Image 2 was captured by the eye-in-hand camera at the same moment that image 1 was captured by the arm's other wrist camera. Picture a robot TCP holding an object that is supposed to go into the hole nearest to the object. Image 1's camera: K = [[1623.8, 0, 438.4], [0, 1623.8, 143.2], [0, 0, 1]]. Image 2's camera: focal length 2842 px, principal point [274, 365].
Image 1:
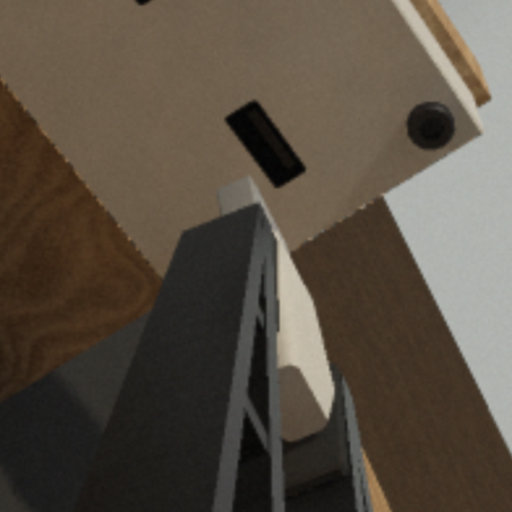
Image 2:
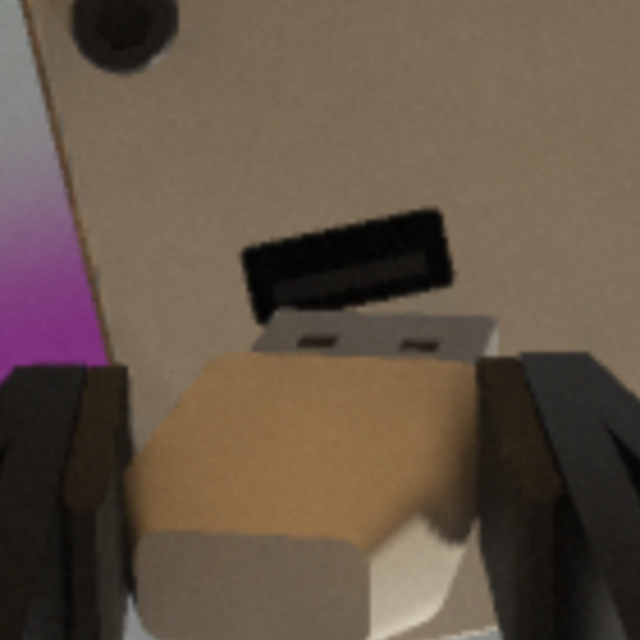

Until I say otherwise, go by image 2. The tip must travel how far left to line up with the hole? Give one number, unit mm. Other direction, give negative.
+1.3

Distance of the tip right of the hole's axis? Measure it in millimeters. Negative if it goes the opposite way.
+1.3

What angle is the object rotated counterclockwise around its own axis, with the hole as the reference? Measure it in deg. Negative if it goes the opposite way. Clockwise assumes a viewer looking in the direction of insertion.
-11

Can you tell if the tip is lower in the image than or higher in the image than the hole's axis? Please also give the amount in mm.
1.3 mm higher

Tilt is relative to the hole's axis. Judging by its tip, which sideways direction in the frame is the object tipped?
Right

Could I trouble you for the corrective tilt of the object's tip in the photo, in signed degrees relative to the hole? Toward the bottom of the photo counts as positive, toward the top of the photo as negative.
+3°
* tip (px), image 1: [252, 217]
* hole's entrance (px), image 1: [266, 144]
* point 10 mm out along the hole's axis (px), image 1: [265, 173]
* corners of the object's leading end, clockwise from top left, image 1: [215, 188], [249, 173], [287, 246], [254, 260]
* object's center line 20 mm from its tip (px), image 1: [273, 321]
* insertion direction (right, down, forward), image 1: [-0.10, -0.38, 0.92]
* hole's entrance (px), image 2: [347, 267]
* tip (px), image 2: [387, 352]
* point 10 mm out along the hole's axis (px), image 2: [353, 306]
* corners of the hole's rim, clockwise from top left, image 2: [237, 248], [440, 204], [456, 285], [256, 328]
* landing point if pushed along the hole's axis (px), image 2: [368, 247]
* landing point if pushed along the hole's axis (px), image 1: [253, 139]

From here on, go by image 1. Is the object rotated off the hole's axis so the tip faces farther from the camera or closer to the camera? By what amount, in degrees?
10 degrees closer

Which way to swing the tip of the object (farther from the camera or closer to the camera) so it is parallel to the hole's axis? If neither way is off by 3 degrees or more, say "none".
farther
